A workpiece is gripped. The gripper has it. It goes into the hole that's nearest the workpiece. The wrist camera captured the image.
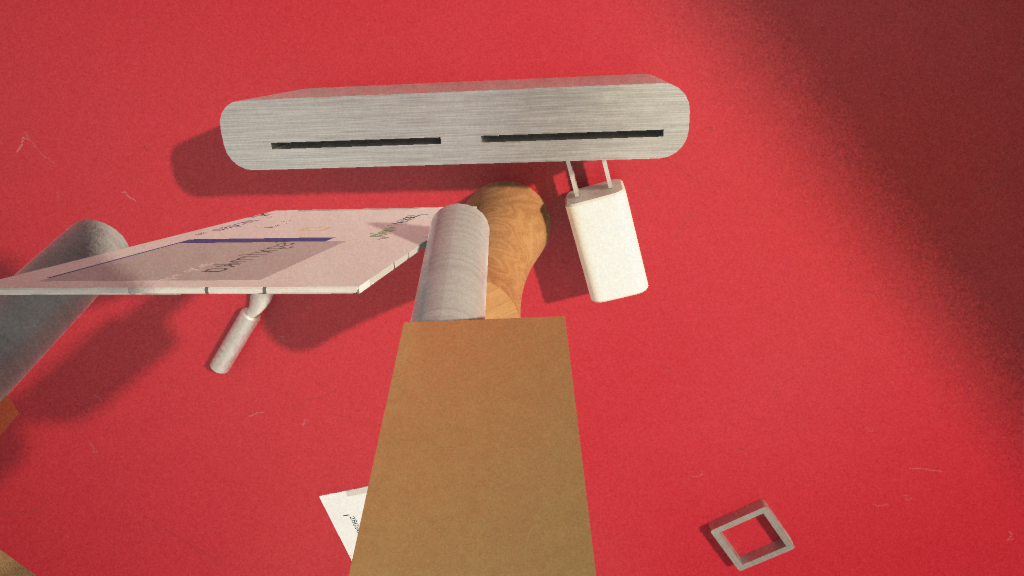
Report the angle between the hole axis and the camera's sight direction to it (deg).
21
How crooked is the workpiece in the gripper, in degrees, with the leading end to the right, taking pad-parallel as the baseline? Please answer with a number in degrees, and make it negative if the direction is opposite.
6
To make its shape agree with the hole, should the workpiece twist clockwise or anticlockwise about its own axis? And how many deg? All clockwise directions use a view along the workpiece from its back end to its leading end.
0°
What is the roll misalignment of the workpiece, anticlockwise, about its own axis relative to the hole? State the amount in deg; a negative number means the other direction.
0
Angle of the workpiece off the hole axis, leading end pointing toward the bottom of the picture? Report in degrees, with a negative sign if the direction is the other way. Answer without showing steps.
8
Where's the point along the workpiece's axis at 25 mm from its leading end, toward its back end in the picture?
[337, 223]
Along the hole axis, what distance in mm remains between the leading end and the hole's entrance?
38.9 mm
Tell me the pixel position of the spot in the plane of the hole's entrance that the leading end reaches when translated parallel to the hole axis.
[411, 178]
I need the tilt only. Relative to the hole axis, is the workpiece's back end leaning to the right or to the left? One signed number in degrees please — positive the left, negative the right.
1
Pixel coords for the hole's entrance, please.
[354, 143]
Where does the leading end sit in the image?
[374, 210]
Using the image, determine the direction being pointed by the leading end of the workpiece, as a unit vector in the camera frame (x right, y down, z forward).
[0.11, -0.23, 0.97]
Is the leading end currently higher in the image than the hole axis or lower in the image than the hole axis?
lower
